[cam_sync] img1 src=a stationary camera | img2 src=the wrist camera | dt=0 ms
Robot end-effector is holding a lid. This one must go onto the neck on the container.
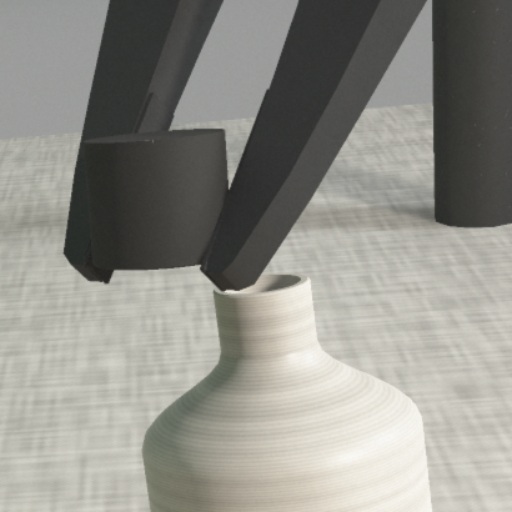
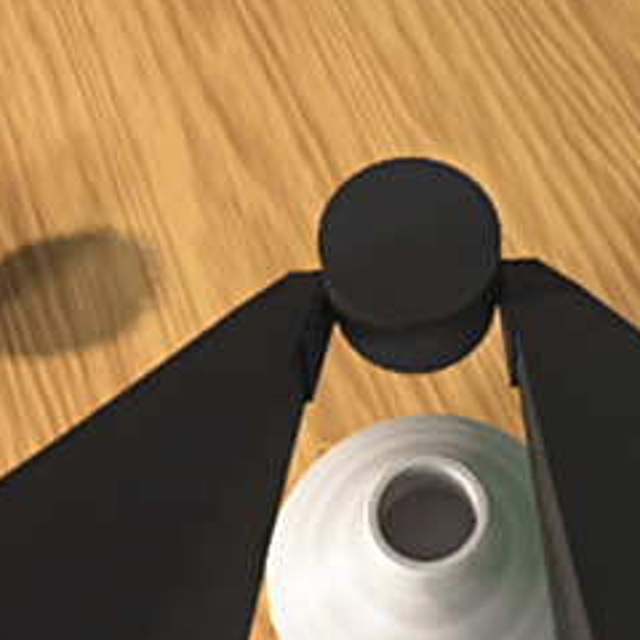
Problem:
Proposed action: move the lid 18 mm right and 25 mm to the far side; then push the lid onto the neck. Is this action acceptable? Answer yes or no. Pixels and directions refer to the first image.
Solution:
No. Swing the lid's rear end 4° left and 3° to the near side, pivoting on its leading end. Then make that move, and guide it straight on.
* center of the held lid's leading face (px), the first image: [162, 259]
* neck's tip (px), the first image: [261, 283]
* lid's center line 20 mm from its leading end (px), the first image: [154, 150]
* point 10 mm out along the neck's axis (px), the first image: [254, 234]
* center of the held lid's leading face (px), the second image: [415, 297]
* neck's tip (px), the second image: [427, 511]
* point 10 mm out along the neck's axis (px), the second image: [426, 492]
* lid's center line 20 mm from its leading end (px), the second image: [410, 245]
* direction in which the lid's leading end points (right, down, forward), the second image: [-0.10, 0.39, 0.91]
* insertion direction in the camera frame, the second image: [-0.11, 0.47, 0.88]
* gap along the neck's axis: 12 mm
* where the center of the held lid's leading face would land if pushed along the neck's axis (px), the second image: [417, 330]
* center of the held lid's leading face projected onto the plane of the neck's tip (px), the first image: [171, 324]
